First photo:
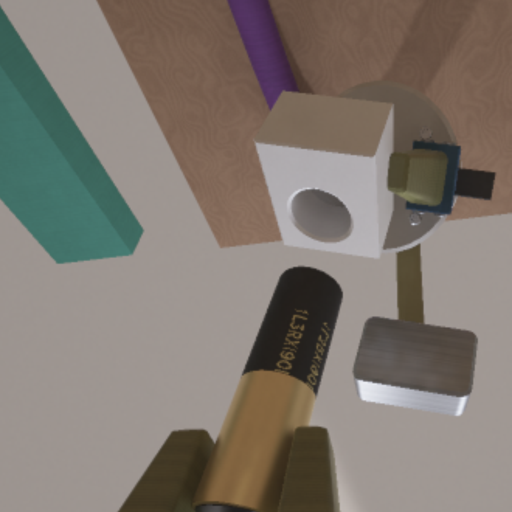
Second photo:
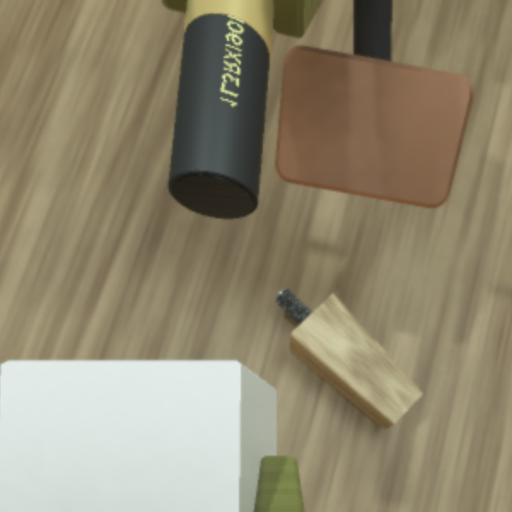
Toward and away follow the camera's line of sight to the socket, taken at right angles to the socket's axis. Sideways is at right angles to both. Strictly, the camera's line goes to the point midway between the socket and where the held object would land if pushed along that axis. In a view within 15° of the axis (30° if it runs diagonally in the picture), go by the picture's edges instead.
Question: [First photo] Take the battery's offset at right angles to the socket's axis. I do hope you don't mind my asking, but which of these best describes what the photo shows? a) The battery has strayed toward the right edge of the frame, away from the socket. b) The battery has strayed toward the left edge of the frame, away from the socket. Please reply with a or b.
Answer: a
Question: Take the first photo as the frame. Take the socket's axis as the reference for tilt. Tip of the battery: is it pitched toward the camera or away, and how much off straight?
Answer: Away, 5°
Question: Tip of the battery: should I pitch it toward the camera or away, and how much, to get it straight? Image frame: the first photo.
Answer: Toward, 5°
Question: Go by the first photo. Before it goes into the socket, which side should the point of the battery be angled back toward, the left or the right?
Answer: It should be angled back toward the right.
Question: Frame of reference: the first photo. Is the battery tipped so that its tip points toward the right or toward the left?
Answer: Its tip points toward the left.
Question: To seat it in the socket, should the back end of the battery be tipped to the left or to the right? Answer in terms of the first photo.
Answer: left
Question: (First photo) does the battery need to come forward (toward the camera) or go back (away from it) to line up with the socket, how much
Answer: back, 8.5 mm
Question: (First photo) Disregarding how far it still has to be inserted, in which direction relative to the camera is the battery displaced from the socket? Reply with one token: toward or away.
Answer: toward
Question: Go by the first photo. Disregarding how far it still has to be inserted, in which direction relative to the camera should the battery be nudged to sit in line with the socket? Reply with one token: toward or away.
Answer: away
